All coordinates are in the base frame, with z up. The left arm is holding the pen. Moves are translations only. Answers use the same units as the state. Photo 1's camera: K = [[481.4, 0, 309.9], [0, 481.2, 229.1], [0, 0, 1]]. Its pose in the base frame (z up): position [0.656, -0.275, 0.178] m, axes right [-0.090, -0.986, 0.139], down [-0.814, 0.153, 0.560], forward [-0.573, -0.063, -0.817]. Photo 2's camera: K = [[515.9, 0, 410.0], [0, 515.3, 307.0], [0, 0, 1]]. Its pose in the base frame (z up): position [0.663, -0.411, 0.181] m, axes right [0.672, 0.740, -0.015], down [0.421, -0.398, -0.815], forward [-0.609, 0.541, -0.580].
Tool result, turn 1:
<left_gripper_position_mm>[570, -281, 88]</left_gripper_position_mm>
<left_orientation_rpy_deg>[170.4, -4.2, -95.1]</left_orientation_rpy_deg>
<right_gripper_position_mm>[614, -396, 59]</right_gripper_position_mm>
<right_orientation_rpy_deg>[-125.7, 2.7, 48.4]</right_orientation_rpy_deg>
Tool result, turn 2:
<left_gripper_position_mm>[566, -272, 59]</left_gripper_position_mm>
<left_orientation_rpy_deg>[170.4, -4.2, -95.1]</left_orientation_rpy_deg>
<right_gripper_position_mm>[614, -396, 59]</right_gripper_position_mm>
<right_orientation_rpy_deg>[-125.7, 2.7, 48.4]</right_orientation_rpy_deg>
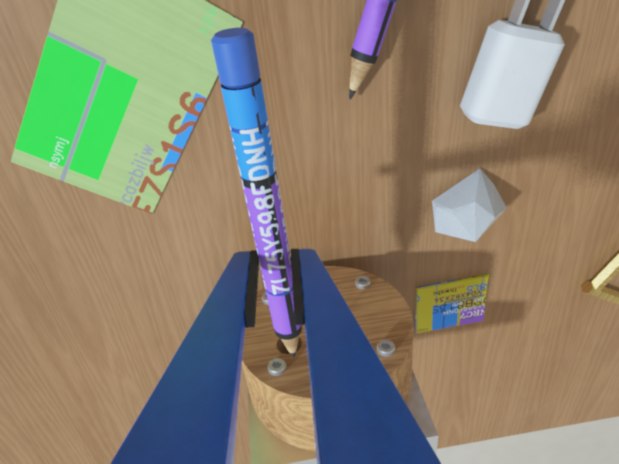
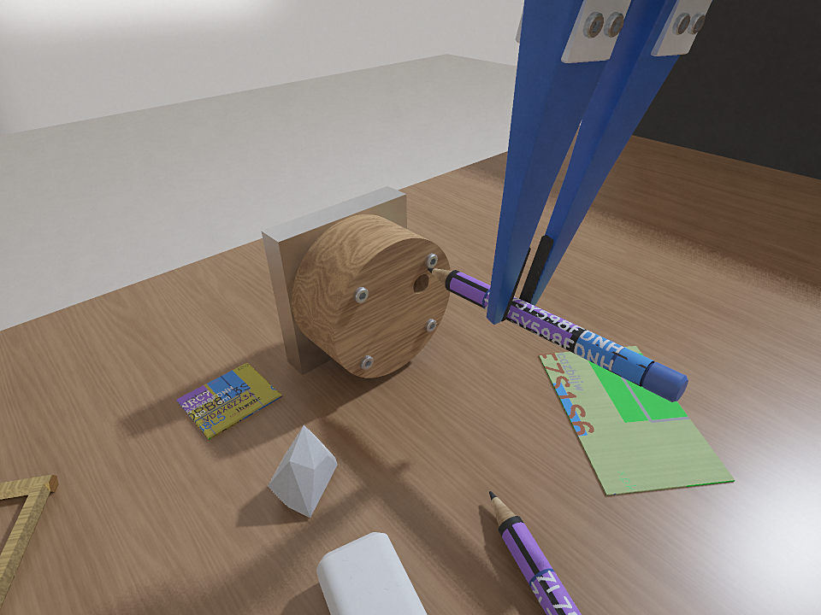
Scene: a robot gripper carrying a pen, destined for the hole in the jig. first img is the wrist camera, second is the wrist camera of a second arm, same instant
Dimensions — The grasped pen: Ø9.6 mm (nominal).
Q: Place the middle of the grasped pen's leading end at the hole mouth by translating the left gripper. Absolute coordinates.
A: [560, -271, 47]
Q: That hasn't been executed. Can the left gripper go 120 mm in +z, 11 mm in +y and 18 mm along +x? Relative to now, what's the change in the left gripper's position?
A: [18, 11, 120]
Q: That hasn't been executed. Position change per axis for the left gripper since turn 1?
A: [-4, 9, -29]
